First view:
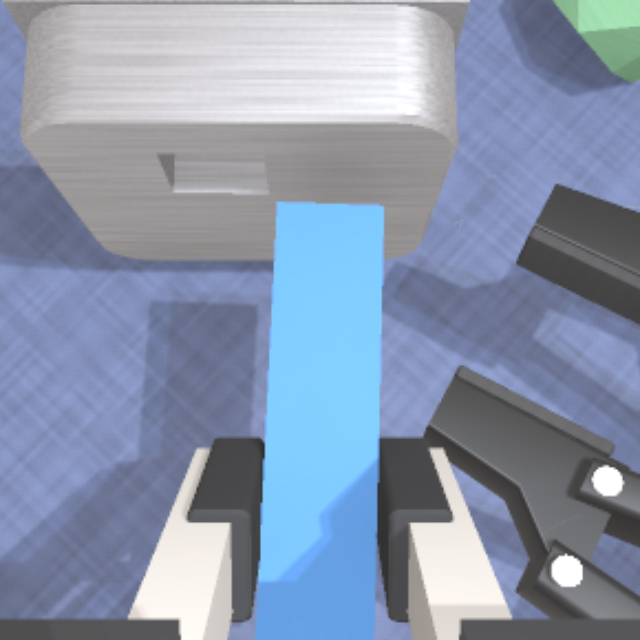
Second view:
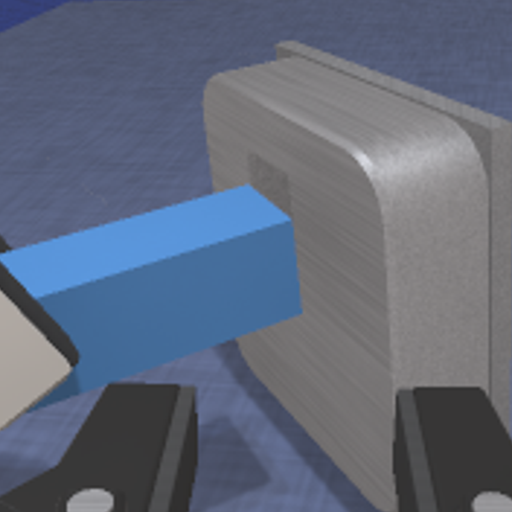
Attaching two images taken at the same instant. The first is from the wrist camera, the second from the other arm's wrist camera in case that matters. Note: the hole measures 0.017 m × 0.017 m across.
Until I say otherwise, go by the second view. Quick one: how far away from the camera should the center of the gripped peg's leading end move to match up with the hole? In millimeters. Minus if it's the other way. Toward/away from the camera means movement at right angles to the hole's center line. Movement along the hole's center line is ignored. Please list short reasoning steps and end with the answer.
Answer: The second view: tip at [274, 247], hole at [270, 203]
The first view: tip at [330, 221], hole at [215, 174]
Let g be the gap along the axis, d the offset away from the second view's camera, and s the offset downward in the second view
s ≈ 7.5 mm
In the second view it looks 1.5 mm out along the axis: 0.93 g + 0.38 d - 0.01 s = 1.5
In the first view it looks 18.9 mm across the axis (right is positive): -0.82 d + 0.58 s = 18.9
Solving: g = 8.9 mm, d = -17.7 mm
Answer: +17.7

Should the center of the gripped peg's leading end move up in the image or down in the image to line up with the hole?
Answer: up

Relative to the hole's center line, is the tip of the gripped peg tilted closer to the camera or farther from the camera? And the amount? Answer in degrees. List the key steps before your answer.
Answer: If it were straight, the gripped peg would be seen about 68° from end-on
It's seen about 70° from end-on
Its rear end leans 70 - 68 = 2° farther from the camera, so its tip points closer to the camera
Answer: closer, 2°

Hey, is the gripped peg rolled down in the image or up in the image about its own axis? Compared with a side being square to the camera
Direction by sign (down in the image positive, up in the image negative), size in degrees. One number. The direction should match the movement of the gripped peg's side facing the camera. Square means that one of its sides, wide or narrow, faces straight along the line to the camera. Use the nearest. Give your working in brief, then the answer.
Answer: Across its tip, its midline runs from [269, 201] to [279, 291]
Square to the camera, that would run from [259, 198] to [289, 296]
So it's rolled about 29° down in the image
Answer: +29
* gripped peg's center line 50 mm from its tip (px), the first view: [318, 534]
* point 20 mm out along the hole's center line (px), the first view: [212, 289]
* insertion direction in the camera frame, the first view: [0.00, -0.97, 0.22]
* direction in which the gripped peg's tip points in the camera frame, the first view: [0.04, -0.98, 0.22]
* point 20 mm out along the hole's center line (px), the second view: [168, 234]
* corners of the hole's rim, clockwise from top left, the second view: [245, 147], [288, 174], [296, 261], [255, 227]
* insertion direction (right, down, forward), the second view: [0.85, -0.25, 0.45]
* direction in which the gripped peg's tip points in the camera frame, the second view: [0.87, -0.25, 0.42]
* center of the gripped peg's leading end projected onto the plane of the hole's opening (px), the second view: [321, 231]
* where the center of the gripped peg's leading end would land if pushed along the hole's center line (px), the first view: [329, 170]

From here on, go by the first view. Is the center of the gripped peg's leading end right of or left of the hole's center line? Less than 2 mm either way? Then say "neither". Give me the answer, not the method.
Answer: right

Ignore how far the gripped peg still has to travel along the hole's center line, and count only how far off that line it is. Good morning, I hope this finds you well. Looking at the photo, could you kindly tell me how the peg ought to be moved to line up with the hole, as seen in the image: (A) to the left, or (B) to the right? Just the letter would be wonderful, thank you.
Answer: A
